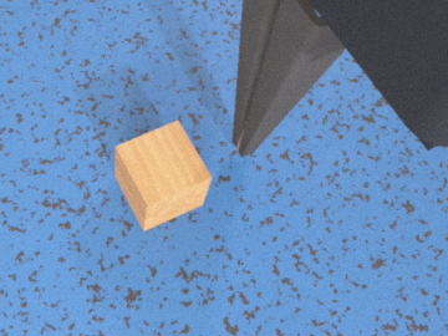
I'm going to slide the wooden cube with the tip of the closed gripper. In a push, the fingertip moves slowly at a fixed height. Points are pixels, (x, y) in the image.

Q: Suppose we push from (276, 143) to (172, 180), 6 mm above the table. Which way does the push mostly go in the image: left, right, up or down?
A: left

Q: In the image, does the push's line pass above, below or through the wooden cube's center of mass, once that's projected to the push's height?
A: Through it

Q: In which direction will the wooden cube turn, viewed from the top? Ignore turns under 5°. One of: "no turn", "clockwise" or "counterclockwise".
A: no turn
